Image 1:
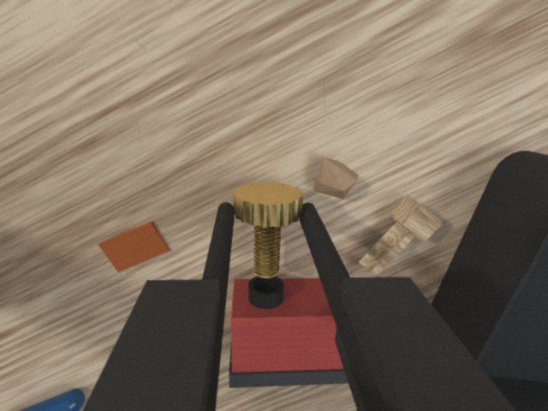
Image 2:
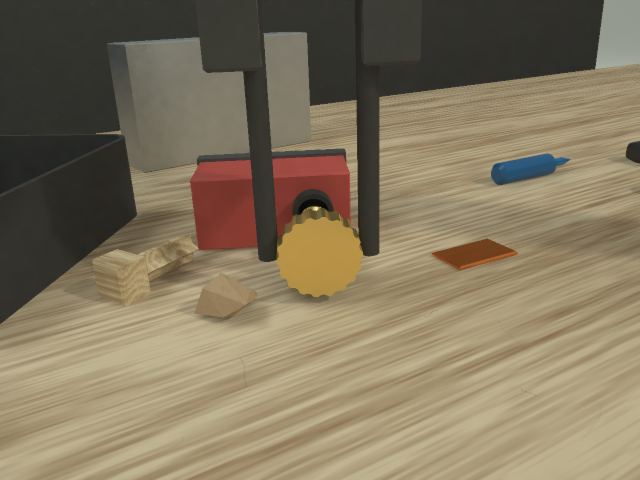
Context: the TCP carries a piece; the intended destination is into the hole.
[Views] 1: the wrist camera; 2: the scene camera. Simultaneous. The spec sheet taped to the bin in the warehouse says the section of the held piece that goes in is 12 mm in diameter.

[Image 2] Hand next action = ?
It's lined up and straight, so slide it straight in.
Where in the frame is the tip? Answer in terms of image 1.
x=266, y=271
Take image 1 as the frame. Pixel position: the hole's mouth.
x=266, y=284
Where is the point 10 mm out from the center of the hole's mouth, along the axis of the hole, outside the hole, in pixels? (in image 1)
x=266, y=266
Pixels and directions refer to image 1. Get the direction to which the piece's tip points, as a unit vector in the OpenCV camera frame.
[-0.03, 0.93, 0.37]
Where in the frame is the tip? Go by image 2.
x=314, y=219
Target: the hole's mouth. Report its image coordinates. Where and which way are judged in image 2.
x=313, y=214
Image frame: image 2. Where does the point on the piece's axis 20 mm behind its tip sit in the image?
x=317, y=238
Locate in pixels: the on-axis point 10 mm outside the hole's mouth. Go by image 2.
x=314, y=222
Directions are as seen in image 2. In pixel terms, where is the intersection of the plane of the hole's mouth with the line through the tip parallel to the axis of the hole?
x=313, y=213
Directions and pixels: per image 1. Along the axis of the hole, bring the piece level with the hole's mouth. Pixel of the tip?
x=266, y=284
